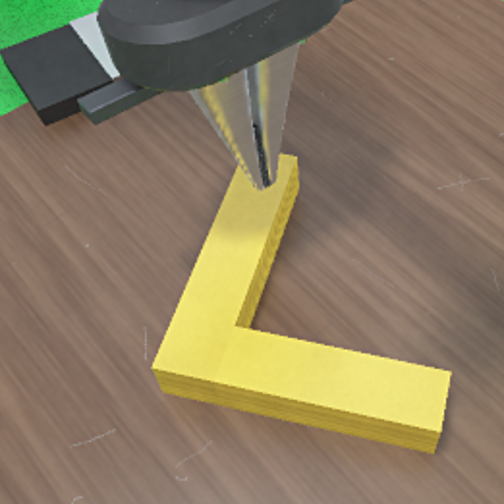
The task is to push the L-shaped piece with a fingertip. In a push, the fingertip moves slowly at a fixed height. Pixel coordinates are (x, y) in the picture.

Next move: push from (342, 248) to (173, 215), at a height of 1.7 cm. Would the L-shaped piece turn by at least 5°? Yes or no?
Yes
